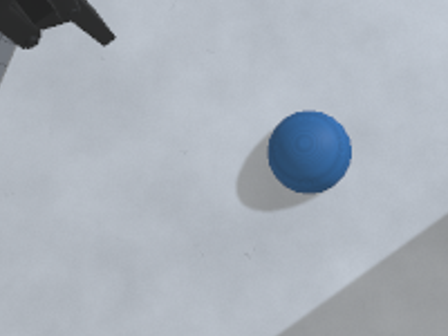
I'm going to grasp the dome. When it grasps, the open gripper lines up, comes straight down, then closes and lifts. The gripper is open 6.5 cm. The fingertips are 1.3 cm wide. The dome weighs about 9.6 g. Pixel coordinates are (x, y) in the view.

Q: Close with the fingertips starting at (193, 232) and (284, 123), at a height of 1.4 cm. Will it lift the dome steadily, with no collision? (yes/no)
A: no
